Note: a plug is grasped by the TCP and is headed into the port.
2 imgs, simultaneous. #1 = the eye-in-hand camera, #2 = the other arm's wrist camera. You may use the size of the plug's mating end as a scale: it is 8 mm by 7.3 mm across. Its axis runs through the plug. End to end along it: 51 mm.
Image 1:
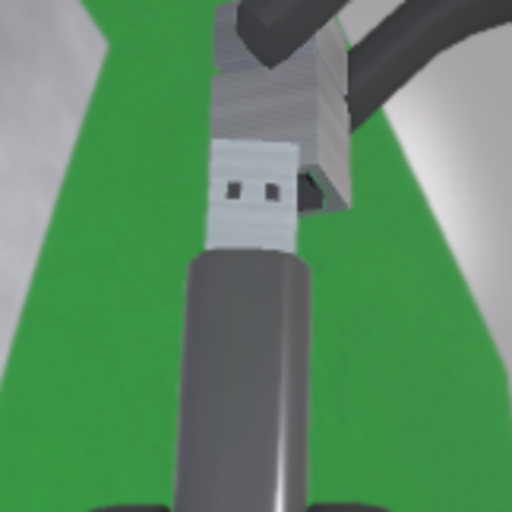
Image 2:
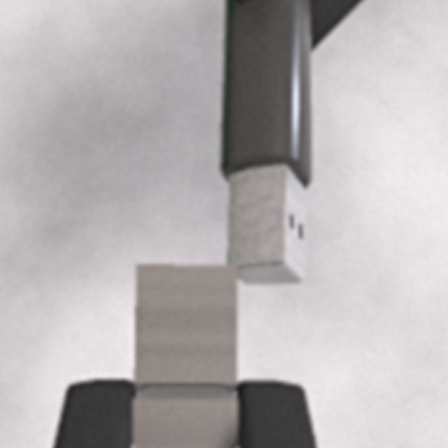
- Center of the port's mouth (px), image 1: x=281, y=196
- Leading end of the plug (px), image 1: x=254, y=158
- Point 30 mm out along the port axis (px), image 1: x=279, y=480
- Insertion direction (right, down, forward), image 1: [0.01, -0.98, 0.22]
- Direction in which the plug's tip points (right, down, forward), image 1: [0.03, -0.97, 0.24]
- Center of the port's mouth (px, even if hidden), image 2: x=186, y=279
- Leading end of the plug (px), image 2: x=265, y=275
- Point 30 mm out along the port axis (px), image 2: x=188, y=51
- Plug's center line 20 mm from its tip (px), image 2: x=267, y=119
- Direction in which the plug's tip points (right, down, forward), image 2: [-0.04, 0.98, -0.21]
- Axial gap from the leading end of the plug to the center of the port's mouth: 0.3 mm
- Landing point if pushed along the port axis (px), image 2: x=265, y=278
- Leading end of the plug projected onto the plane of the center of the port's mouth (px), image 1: x=254, y=155
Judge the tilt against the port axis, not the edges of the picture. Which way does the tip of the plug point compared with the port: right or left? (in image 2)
Left
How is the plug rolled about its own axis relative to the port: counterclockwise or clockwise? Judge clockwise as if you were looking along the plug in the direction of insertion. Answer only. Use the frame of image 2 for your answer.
Clockwise
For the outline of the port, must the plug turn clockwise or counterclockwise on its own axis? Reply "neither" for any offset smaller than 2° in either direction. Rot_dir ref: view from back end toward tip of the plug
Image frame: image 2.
Counterclockwise
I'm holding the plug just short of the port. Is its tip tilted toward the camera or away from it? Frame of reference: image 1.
Away from the camera.
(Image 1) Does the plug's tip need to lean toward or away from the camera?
It needs to lean toward the camera.
